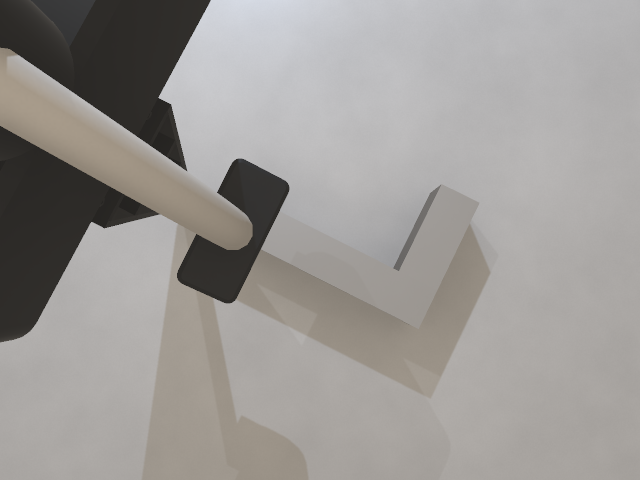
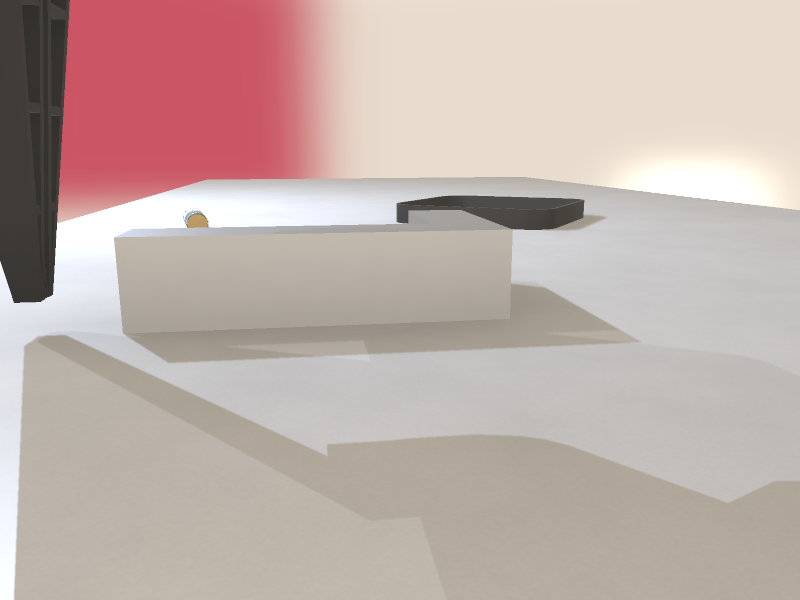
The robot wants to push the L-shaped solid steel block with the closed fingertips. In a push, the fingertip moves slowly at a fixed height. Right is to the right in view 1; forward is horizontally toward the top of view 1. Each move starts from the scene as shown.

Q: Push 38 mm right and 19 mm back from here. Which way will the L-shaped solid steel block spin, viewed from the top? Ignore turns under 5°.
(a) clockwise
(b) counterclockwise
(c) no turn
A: c

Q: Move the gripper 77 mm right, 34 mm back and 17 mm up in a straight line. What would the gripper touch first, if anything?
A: The L-shaped solid steel block

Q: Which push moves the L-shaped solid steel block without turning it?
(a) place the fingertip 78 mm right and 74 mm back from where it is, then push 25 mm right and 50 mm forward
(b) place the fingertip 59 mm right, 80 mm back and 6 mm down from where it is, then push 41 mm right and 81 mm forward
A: (a)

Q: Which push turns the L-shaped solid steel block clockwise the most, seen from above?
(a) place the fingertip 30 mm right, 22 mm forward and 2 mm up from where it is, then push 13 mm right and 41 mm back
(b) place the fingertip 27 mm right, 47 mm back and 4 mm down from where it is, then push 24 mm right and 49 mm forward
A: (b)

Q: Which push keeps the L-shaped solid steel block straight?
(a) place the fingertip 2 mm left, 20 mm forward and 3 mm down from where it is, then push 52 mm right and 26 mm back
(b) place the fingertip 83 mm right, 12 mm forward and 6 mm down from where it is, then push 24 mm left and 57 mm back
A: (a)

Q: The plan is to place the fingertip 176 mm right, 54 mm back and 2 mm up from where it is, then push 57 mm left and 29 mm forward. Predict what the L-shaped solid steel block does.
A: It slides, and turns counterclockwise by about 5° (seen from above).

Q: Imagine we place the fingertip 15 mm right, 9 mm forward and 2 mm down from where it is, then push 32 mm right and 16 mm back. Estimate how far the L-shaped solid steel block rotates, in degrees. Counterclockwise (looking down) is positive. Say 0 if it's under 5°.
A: 0

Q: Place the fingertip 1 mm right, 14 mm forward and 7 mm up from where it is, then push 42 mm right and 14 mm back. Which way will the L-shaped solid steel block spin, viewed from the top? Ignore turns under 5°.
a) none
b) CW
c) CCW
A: a

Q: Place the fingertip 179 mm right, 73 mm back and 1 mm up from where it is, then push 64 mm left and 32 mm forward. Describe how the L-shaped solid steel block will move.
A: It slides along with almost no turn.
